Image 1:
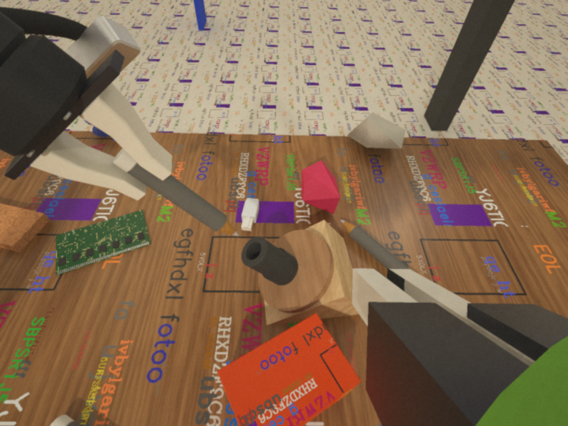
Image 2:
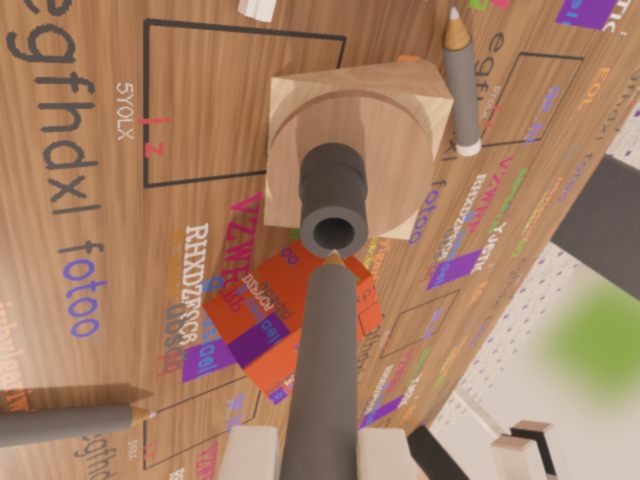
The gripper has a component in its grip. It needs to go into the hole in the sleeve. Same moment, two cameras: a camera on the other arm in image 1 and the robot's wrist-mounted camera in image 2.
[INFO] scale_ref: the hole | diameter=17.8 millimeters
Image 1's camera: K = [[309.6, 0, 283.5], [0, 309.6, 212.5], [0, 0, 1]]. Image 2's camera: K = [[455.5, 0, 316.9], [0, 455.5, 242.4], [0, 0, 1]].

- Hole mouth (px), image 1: (253, 250)
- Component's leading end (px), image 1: (237, 235)
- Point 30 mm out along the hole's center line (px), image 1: (231, 237)
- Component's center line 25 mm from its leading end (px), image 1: (216, 220)
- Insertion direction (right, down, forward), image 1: [0.56, 0.46, 0.69]
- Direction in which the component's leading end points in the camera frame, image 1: [0.63, 0.54, 0.57]
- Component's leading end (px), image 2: (334, 251)
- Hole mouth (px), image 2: (333, 234)
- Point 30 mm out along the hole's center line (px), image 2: (334, 284)
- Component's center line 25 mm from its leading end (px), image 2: (331, 291)
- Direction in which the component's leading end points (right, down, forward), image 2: [0.07, -0.52, 0.85]
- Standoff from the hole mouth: 20.0 mm
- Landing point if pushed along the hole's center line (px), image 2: (334, 219)
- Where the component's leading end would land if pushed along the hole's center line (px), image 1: (252, 244)
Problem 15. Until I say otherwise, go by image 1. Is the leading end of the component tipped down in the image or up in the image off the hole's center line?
Down
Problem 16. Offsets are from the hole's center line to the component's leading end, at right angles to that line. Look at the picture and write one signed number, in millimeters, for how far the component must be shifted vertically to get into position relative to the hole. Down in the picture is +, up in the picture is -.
+4.4 mm
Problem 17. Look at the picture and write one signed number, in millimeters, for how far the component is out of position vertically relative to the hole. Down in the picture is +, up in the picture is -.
-4.4 mm
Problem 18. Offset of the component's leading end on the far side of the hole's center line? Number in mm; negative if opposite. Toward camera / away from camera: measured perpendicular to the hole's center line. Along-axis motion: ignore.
6.4
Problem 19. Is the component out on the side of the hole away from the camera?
Yes
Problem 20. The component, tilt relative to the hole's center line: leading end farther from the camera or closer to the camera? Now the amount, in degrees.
9 degrees closer
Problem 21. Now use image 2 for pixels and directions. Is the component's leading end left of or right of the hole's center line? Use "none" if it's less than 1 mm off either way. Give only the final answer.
none
